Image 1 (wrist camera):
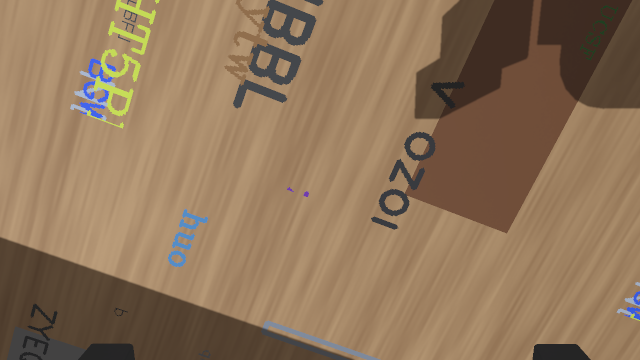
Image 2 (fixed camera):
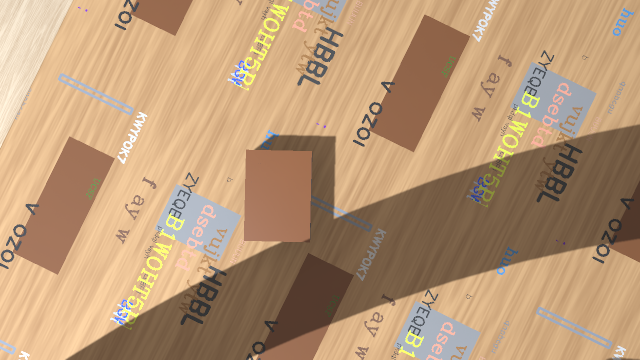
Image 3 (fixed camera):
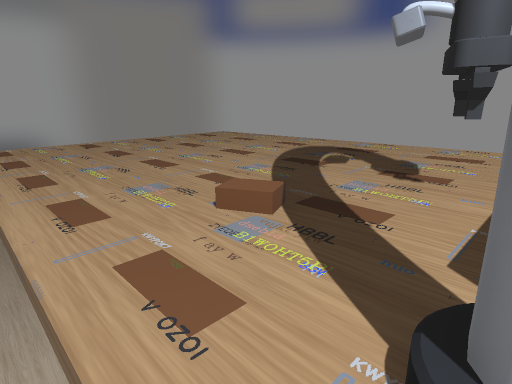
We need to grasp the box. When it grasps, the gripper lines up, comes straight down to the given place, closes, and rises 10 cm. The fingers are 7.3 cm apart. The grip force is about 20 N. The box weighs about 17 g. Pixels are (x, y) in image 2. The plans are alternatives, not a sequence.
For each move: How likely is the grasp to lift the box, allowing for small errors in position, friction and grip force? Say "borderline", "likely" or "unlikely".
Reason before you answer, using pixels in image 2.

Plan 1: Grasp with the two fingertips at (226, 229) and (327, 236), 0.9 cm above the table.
Way in: clear.
The fingers overlap it by 1.4 cm from their tips.
Width at the pads: 4.5 cm
Once gripped, the pads press on it head-on.
Weight: about 17 g
Center of mass: (279, 195), 2.8 cm horizontally from the middle of where it's gripped
The pads can hold that.
Answer: likely

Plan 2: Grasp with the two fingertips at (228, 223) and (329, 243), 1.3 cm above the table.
Way in: clear.
The fingers overlap it by 1.0 cm from their tips.
Width at the pads: 4.7 cm
Once gripped, the pads press on it about 5° from head-on.
Weight: about 17 g
Center of mass: (279, 195), 2.7 cm horizontally from the middle of where it's gripped
The pads can hold that.
Answer: likely

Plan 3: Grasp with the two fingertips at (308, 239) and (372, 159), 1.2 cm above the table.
Way in: a finger hits the box at (300, 235).
Answer: unlikely

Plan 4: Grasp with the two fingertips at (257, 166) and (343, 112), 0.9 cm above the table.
Way in: a finger hits the box at (259, 174).
Answer: unlikely

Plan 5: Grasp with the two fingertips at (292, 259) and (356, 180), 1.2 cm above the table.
Way in: clear.
The fingers overlap it by 1.1 cm from their tips.
They meet a corner or a slope.
That's too steep for friction to hold.
Answer: unlikely

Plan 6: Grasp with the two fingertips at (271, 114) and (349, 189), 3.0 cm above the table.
Way in: clear.
Between the pads: nothing. They close 0.7 cm short of it.
Answer: unlikely
